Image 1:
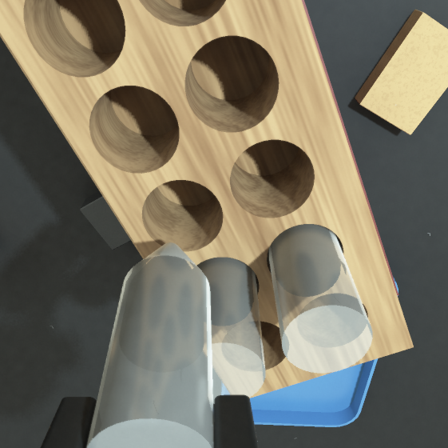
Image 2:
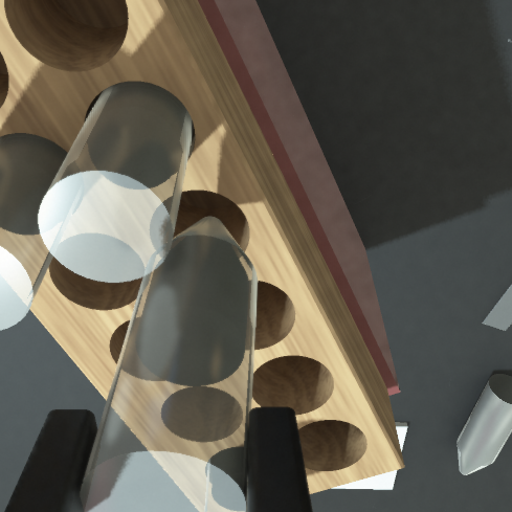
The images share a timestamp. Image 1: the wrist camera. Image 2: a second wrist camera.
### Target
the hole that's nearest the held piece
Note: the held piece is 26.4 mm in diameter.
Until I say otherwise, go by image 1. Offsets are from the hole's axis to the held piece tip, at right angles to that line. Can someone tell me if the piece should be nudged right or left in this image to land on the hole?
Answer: It should be nudged right.
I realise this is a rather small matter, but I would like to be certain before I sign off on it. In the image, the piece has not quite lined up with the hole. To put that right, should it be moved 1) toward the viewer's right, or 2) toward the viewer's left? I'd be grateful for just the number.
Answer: 1
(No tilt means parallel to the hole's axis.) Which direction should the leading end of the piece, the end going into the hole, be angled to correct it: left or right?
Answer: right
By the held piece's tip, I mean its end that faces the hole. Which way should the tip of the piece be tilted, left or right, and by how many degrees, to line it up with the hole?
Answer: Right, 2 degrees
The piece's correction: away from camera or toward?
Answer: Toward the camera.
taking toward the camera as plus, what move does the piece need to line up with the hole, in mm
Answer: +8.6 mm
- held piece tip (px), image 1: (170,250)
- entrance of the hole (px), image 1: (182,217)
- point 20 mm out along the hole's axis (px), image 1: (178,247)
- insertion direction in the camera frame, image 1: [-0.01, -0.55, 0.84]
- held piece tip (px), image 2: (210,226)
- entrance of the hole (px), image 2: (199,233)
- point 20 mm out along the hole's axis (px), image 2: (194,276)
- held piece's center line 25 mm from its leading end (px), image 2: (200,285)
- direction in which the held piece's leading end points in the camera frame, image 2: [0.03, -0.55, 0.84]
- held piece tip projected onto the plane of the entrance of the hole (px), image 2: (212,209)
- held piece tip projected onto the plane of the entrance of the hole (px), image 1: (172,237)
